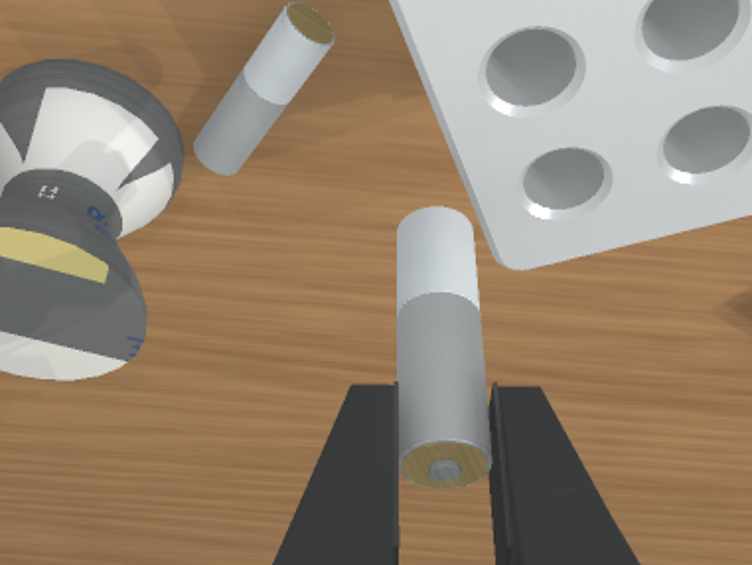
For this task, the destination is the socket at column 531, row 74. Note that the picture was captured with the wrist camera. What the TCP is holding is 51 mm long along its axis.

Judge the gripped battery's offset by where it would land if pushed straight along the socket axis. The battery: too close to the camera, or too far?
Too far
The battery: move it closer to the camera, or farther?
Closer
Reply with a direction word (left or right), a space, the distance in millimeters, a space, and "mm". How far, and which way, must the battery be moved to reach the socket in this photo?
right 19.5 mm
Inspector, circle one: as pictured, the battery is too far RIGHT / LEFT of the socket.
Left
